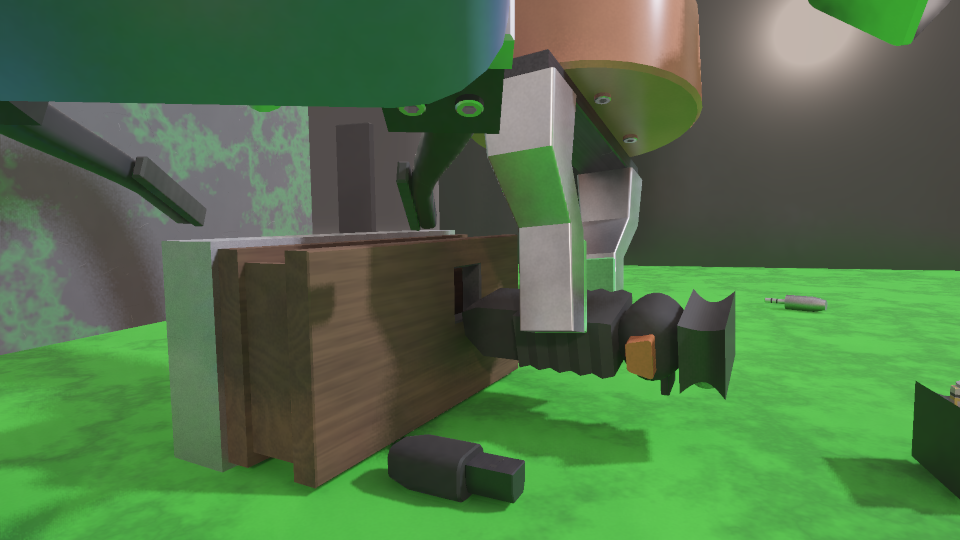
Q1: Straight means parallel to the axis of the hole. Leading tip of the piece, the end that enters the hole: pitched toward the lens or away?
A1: Away
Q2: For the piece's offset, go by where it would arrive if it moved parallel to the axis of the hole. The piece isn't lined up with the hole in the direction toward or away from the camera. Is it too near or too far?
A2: Too far
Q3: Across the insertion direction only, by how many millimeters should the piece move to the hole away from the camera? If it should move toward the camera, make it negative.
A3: -1.8 mm
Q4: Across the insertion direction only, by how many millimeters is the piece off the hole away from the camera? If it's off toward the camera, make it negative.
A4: +1.8 mm
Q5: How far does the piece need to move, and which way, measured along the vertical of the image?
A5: 9.4 mm toward the top
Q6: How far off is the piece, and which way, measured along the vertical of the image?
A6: 9.4 mm toward the bottom
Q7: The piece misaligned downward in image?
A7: Yes
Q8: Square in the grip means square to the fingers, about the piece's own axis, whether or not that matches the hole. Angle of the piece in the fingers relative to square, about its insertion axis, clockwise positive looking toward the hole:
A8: -28°
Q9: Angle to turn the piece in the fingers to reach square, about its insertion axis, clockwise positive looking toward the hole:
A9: +28°
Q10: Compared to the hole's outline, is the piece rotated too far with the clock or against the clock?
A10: against
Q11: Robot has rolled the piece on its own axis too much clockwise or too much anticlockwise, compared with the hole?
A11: anticlockwise
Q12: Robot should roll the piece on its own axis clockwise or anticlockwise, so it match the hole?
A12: clockwise
